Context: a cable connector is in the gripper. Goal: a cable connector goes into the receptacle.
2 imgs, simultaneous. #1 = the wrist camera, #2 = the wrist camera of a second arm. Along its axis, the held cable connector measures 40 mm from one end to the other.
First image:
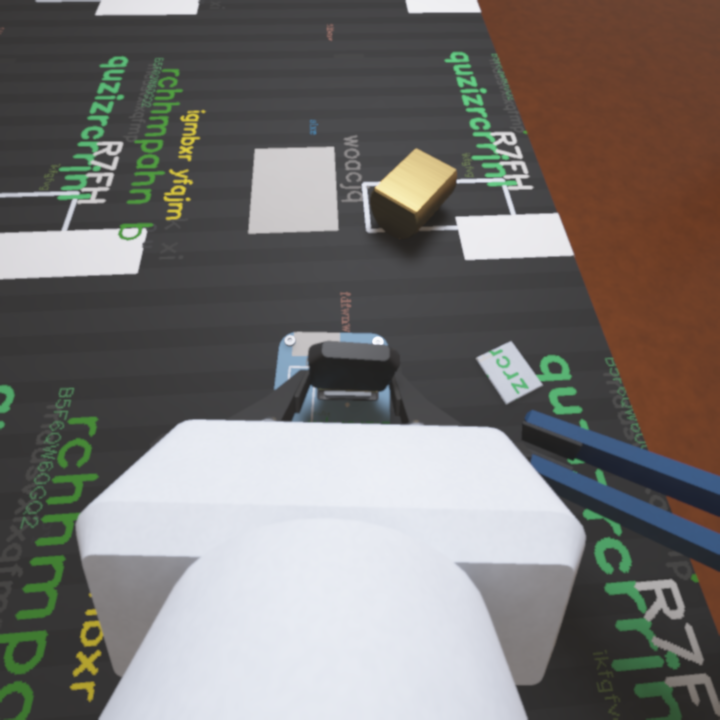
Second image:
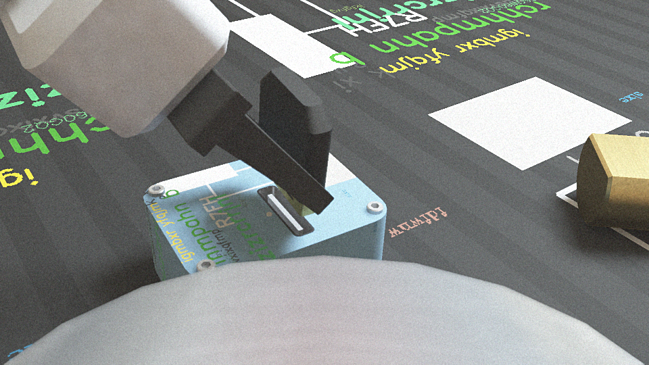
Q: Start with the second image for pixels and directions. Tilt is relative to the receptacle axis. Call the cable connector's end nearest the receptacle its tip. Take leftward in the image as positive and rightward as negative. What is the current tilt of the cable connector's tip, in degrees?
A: 4°

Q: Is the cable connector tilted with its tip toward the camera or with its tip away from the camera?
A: It's tilted 4° with its tip away from the camera.

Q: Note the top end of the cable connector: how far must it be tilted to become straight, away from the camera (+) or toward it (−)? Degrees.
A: 4°

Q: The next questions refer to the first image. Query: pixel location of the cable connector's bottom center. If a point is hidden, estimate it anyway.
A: (347, 385)

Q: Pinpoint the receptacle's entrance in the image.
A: (347, 393)

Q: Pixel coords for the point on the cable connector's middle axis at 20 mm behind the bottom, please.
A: (351, 370)

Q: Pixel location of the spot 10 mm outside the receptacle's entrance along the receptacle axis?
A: (347, 387)

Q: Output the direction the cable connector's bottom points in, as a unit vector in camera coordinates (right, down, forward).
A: [-0.11, 0.39, 0.92]

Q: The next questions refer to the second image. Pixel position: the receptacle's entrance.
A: (284, 209)

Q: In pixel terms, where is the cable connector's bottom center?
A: (288, 189)

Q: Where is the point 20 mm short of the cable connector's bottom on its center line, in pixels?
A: (291, 140)

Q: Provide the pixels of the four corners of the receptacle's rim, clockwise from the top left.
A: (257, 190), (273, 185), (313, 230), (297, 236)

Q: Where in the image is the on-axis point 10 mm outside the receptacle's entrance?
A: (284, 185)

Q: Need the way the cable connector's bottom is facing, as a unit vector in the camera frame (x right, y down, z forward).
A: [-0.09, 0.78, 0.62]

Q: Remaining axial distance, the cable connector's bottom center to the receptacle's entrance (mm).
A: 7.9 mm

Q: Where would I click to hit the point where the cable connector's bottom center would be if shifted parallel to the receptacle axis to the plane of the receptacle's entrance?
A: (288, 208)

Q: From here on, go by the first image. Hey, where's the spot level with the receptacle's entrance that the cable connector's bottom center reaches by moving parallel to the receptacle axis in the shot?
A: (347, 390)
